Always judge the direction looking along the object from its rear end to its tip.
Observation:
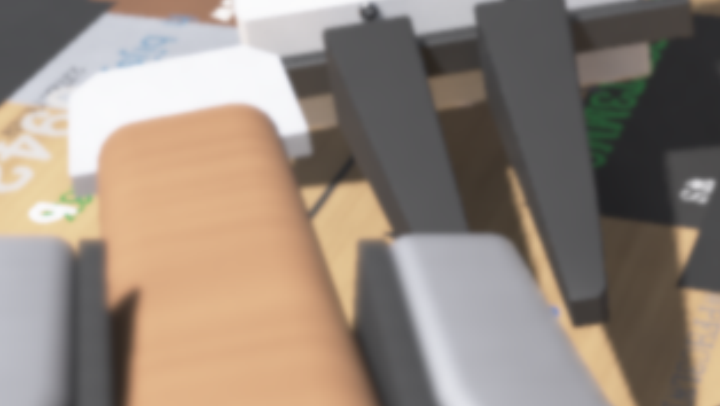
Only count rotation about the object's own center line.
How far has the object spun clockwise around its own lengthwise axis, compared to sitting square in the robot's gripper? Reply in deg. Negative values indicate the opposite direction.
-11
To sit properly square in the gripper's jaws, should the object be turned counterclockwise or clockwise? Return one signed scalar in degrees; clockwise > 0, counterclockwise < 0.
+11
